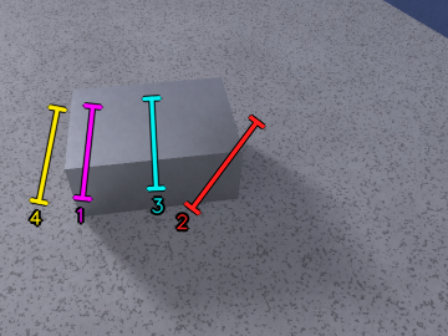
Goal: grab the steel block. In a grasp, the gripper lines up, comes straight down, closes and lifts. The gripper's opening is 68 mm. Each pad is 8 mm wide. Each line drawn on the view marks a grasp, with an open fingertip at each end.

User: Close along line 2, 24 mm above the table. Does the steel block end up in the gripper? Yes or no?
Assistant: No
